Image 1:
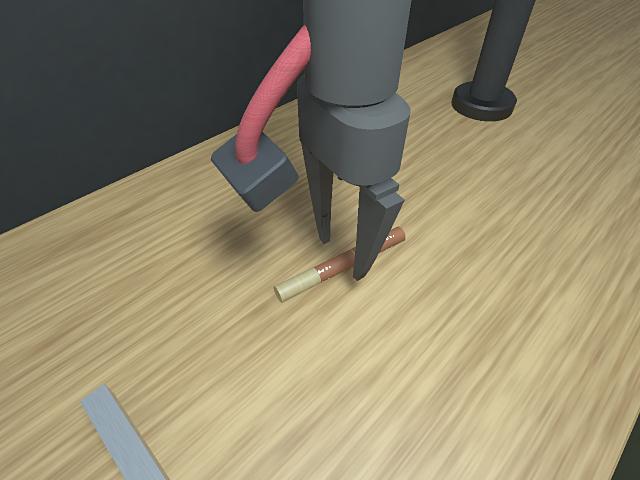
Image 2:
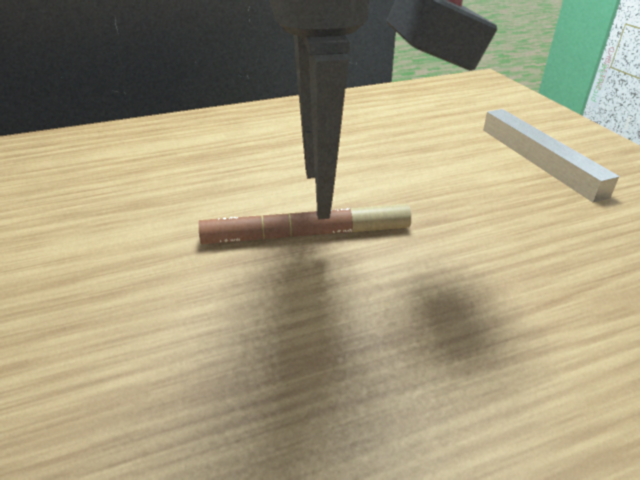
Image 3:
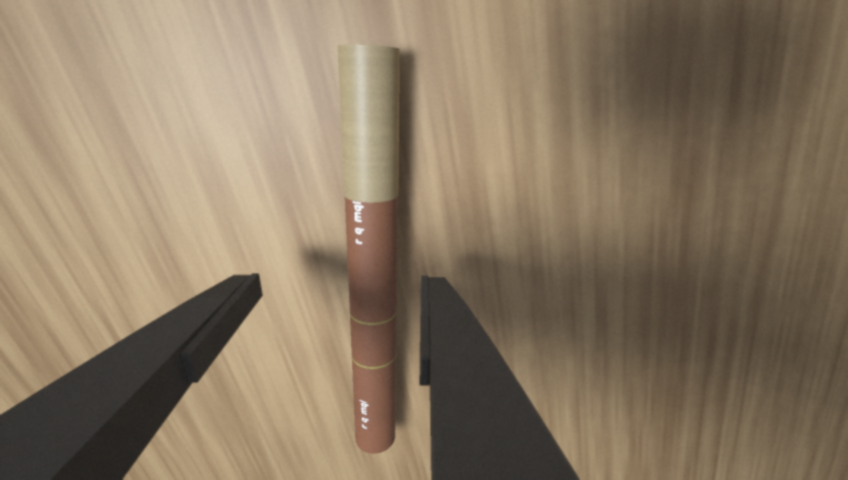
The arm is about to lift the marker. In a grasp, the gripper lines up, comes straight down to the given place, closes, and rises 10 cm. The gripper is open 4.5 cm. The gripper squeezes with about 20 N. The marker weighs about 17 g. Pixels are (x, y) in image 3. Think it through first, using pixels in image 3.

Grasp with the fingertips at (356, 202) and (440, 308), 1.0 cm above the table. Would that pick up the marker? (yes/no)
Way in: a finger hits the marker at (361, 199).
Answer: no
